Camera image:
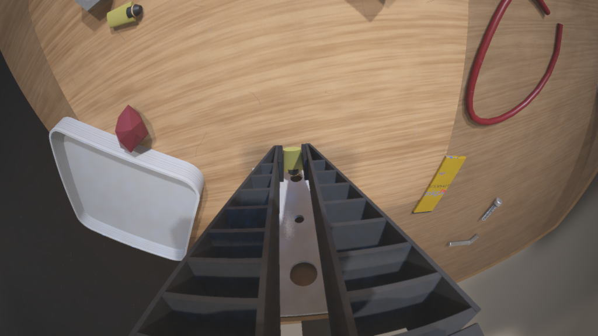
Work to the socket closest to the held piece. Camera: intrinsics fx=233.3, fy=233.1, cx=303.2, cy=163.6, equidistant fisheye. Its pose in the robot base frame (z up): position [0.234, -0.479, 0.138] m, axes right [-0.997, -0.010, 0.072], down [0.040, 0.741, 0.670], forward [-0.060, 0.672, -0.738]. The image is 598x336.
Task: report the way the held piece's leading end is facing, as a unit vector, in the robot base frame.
[-0.03, 0.99, -0.14]
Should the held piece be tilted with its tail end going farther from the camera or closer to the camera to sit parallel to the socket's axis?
Farther
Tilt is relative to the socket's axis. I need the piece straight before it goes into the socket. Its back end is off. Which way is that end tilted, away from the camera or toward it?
Toward the camera.
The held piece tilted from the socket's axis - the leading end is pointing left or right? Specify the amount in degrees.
Left, 3.4°
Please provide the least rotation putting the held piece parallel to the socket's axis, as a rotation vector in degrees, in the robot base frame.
[8, 1, 4]
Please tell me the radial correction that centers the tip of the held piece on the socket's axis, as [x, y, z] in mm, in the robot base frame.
[-1.1, -0.1, -5.4]
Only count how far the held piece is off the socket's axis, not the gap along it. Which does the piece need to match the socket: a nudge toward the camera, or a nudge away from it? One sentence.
It needs a nudge away from the camera.
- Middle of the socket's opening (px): (296, 177)
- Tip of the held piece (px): (293, 174)
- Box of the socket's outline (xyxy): [290, 173, 302, 182]
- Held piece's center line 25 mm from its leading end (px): (292, 150)
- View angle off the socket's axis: 44.5°
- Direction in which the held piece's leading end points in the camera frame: [0.01, 0.64, 0.77]
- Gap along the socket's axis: 0.9 cm
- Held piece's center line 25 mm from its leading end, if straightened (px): (289, 146)
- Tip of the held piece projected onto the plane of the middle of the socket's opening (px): (295, 183)
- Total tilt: 9.0°
